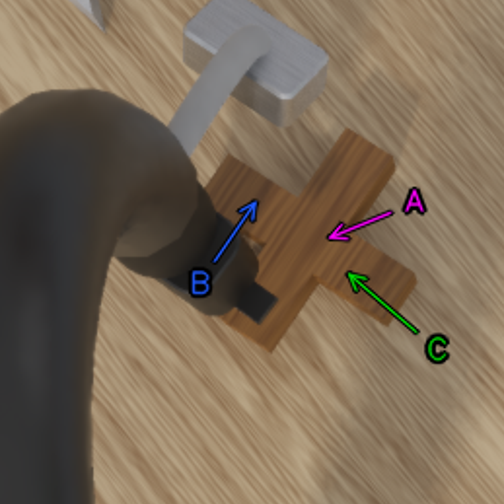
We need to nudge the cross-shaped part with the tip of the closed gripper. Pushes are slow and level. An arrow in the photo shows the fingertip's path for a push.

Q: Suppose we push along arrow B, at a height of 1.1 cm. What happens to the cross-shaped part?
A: It slides, and turns clockwise by about 20° (seen from above).
